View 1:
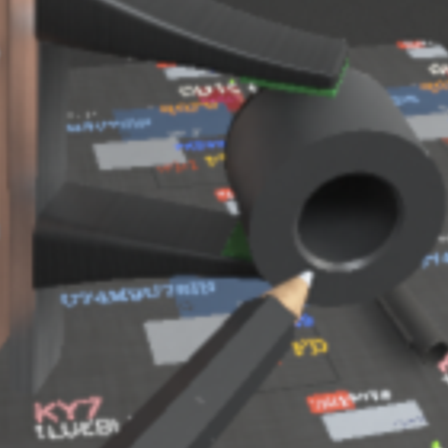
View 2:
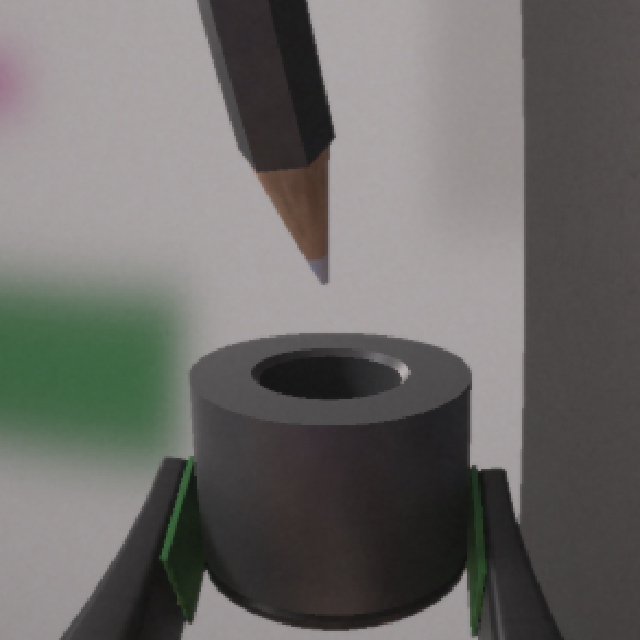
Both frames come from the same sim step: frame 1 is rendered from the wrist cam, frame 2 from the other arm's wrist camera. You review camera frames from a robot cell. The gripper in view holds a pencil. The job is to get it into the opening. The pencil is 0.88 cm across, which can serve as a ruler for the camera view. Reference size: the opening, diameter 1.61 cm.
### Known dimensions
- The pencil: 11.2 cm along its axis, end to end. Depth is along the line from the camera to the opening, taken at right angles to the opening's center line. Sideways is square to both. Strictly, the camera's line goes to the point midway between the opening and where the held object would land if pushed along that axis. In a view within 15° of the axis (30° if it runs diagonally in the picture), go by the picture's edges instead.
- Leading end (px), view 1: (308, 274)
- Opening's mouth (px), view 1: (349, 222)
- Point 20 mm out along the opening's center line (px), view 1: (384, 297)
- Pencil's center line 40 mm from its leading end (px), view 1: (195, 406)
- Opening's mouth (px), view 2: (330, 371)
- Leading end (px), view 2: (324, 281)
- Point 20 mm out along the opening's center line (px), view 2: (328, 198)
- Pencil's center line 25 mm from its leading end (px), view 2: (265, 60)
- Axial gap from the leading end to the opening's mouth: 12.8 mm
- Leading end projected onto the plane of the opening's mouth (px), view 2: (326, 401)
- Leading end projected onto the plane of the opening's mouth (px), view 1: (290, 227)

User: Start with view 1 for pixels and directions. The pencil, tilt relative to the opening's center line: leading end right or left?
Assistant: Right

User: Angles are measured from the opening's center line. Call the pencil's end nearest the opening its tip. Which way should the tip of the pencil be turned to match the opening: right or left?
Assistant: Left

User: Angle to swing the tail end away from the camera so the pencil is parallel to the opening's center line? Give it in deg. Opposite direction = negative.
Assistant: 23

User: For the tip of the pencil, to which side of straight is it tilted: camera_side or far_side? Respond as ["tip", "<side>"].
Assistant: ["tip", "far_side"]

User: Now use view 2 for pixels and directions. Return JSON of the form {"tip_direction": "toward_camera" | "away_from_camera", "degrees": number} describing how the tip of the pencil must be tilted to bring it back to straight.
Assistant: {"tip_direction": "toward_camera", "degrees": 31}

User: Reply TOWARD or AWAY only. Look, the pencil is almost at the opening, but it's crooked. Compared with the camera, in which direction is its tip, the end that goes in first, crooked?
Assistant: AWAY
